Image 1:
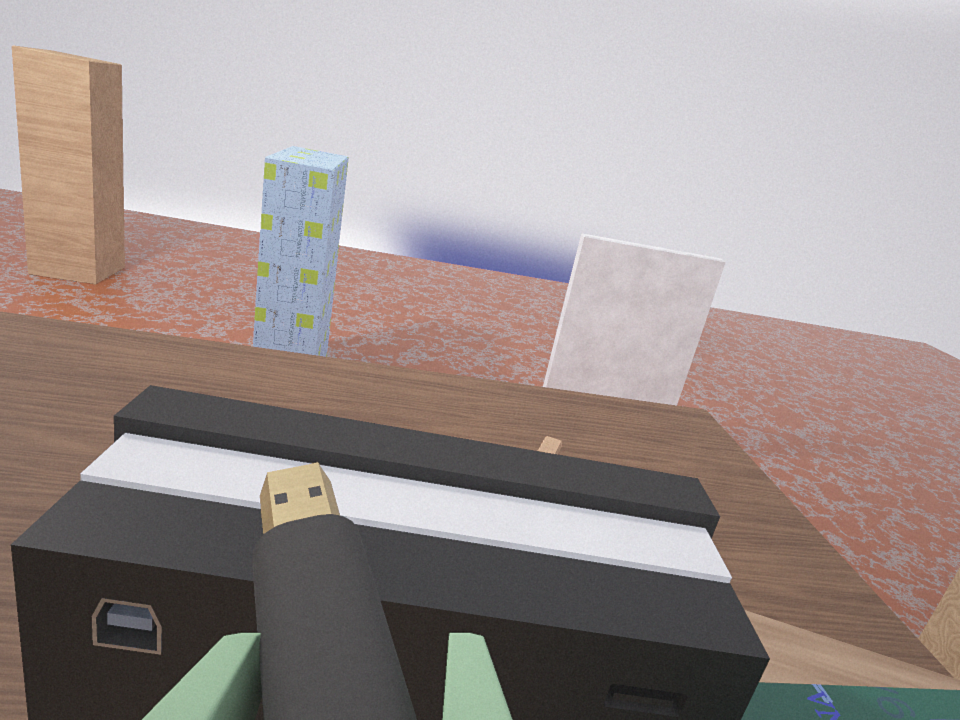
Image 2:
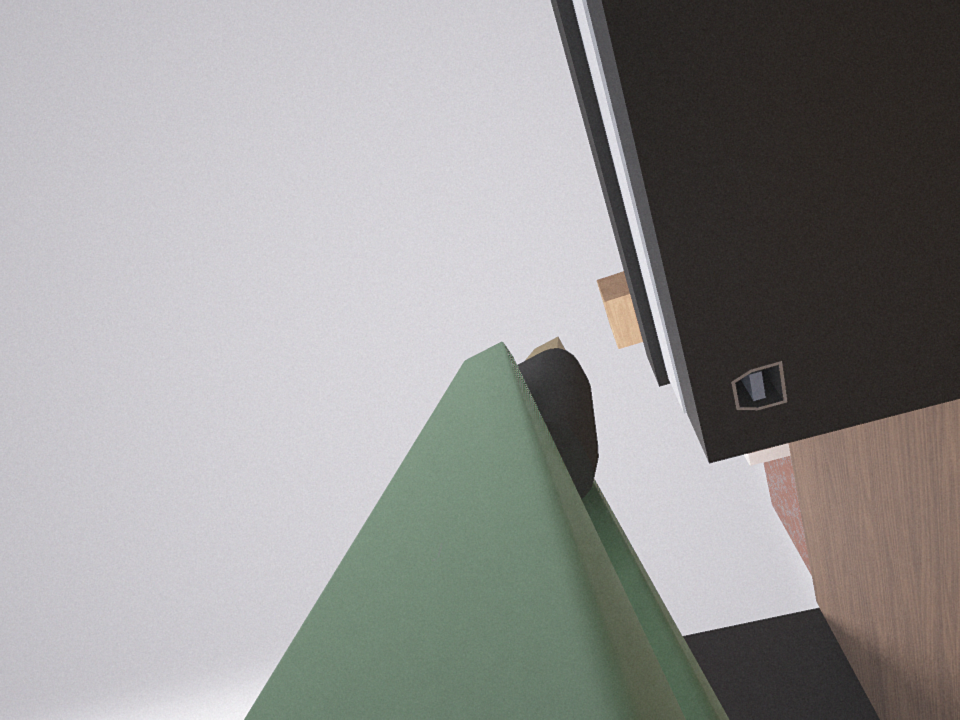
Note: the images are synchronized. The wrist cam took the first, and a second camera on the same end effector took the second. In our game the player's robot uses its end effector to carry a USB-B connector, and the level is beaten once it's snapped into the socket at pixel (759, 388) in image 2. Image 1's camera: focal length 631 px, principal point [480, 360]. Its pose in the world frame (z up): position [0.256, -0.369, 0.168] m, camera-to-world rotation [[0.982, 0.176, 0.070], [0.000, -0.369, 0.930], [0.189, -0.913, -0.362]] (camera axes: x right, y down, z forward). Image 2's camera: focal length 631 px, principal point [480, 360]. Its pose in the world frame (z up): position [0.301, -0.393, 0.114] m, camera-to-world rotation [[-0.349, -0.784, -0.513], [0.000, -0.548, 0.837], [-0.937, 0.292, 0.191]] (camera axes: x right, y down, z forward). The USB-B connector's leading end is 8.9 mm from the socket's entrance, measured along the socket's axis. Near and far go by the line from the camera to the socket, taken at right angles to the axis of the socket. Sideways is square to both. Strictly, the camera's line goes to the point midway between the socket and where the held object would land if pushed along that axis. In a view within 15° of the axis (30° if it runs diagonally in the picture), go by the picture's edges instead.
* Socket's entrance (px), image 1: [126, 626]
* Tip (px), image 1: [296, 492]
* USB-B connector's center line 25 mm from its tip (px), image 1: [329, 666]
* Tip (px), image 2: [550, 367]
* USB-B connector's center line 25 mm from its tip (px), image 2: [544, 415]
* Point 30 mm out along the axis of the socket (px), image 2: [835, 509]
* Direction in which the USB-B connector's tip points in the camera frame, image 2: [0.14, -0.23, 0.96]
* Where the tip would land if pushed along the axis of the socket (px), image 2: [545, 339]
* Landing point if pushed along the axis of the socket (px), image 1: [314, 453]

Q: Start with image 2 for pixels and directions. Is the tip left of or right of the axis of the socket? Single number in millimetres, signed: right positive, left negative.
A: -31.2

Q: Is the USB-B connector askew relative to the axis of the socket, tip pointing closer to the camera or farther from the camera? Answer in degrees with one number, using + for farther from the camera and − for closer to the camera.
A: 21

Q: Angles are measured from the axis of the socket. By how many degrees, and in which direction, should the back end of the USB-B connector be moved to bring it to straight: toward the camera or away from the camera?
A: 21°, away from the camera

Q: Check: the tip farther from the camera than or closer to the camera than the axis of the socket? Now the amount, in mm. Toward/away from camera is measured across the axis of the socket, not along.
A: Closer, 27.8 mm

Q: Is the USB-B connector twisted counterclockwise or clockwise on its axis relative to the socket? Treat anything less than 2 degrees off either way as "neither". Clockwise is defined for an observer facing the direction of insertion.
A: Counterclockwise

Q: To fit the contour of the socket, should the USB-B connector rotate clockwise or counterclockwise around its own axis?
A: Clockwise
